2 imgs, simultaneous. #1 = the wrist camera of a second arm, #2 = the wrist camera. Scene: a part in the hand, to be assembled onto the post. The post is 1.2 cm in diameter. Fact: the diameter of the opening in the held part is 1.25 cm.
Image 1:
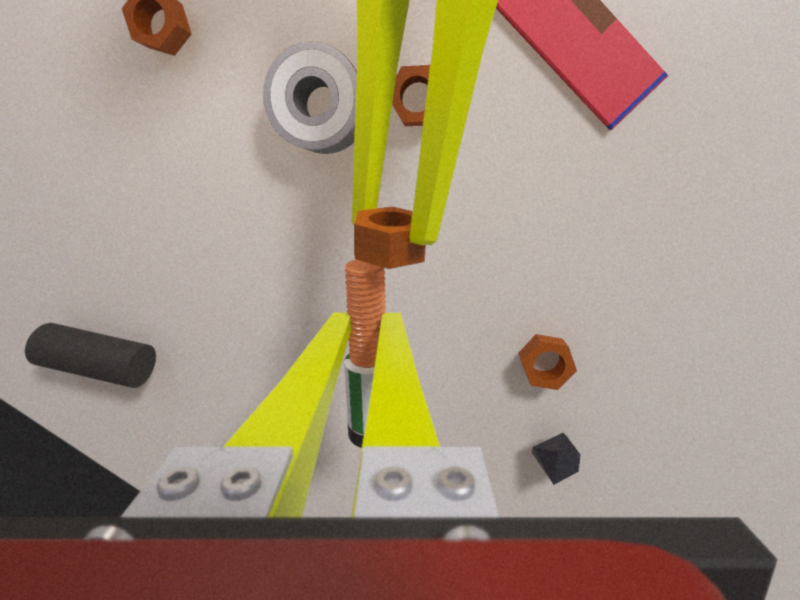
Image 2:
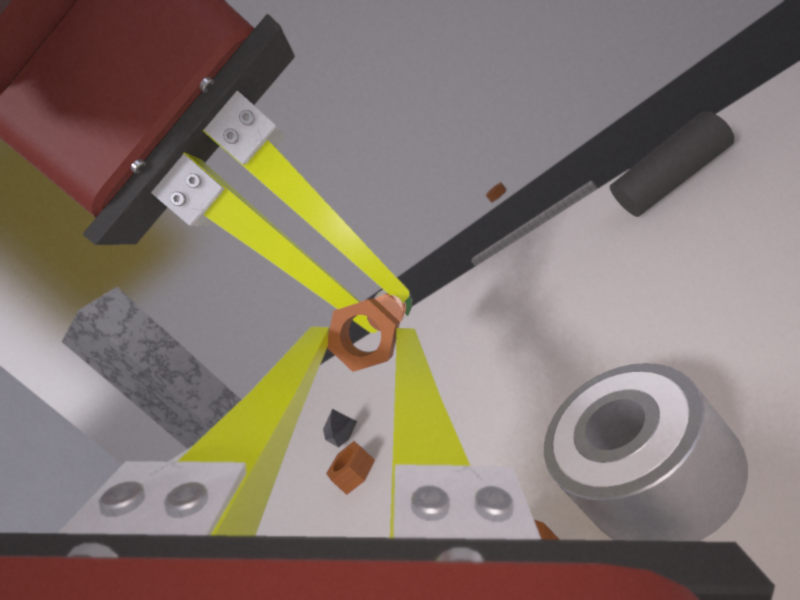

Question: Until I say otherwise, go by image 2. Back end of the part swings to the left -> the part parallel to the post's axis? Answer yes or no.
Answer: no
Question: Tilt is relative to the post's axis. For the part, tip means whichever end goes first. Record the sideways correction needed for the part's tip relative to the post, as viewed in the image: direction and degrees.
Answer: Left, 5.3°
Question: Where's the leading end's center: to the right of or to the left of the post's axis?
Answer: left
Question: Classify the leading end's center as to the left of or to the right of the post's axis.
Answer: left
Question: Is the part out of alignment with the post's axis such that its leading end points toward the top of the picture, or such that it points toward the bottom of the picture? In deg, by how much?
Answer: down, 1.0°
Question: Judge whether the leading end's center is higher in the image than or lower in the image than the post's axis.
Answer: lower
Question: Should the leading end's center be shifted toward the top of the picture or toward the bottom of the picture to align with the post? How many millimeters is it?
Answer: up, 5.4 mm
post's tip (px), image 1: [364, 264]
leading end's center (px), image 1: [390, 253]
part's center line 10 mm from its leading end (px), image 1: [391, 219]
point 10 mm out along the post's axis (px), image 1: [363, 230]
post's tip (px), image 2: [384, 314]
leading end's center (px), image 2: [367, 332]
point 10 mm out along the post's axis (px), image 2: [381, 317]
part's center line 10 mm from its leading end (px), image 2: [360, 335]
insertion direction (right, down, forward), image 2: [0.05, -0.04, 1.00]
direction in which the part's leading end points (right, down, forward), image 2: [0.14, -0.02, 0.99]
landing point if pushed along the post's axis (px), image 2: [369, 330]
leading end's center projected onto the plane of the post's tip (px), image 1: [390, 264]
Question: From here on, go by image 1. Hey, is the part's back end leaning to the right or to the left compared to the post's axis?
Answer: right
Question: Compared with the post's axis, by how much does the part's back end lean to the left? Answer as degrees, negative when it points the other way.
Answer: -2.5
